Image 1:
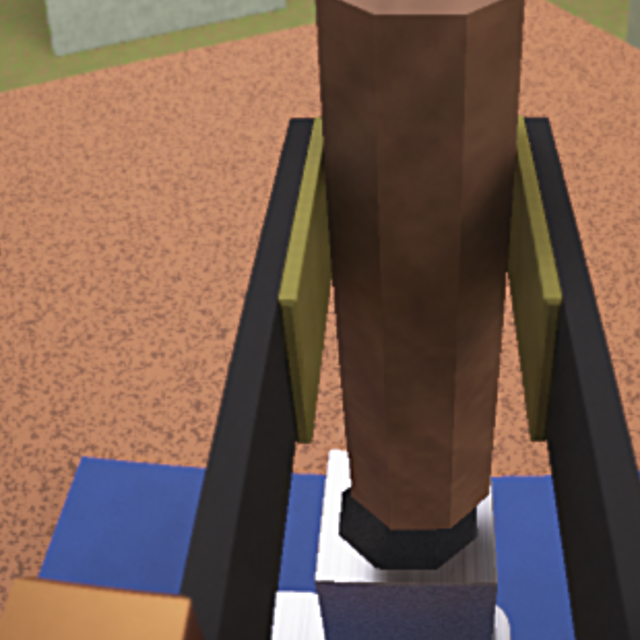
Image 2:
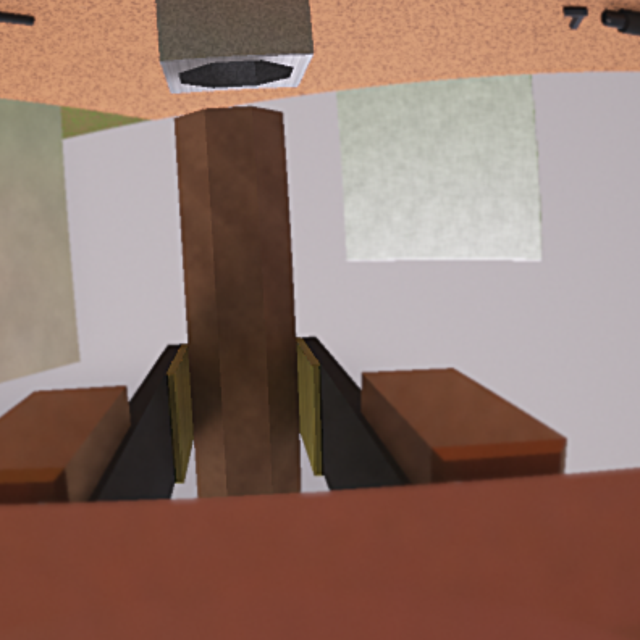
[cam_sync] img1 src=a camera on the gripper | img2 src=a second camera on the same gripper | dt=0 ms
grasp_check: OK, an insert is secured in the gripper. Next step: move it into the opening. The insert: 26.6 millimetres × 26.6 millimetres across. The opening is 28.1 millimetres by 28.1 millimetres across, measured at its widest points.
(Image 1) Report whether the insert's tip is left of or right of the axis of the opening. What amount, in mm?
Right, 3 mm

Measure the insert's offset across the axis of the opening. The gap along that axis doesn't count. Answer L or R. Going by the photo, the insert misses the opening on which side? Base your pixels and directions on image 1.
R

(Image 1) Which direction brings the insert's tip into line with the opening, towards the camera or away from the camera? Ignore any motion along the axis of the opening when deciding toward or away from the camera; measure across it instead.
Towards

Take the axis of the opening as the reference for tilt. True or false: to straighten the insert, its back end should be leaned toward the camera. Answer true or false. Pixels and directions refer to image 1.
false

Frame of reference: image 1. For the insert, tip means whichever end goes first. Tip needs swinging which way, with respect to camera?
Toward the camera.
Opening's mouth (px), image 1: (407, 514)
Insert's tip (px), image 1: (419, 474)
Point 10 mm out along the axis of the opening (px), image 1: (406, 484)
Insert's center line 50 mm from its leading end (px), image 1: (419, 289)
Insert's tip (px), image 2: (228, 119)
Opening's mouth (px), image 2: (235, 75)
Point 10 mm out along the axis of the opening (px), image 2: (238, 112)
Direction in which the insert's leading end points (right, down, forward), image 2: [-0.06, -0.98, -0.19]
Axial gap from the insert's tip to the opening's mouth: 11 mm
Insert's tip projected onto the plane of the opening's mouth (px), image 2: (225, 77)
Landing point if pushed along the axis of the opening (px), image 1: (420, 507)
